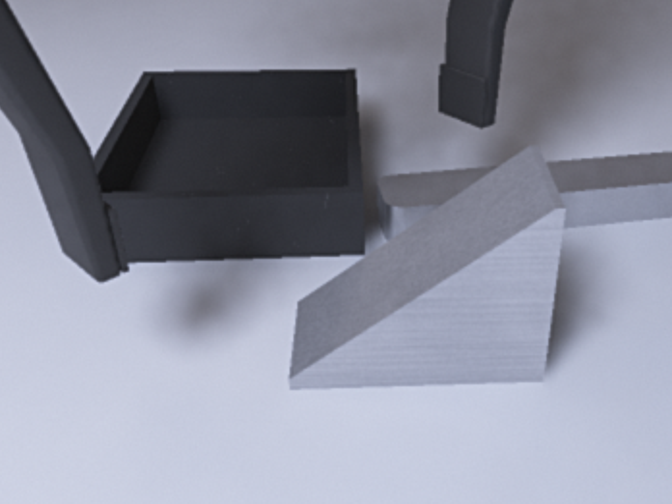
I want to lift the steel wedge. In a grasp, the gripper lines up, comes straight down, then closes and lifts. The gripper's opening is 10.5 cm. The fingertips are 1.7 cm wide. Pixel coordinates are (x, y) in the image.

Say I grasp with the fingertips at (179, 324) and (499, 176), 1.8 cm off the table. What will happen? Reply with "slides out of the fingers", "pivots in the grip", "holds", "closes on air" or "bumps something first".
slides out of the fingers
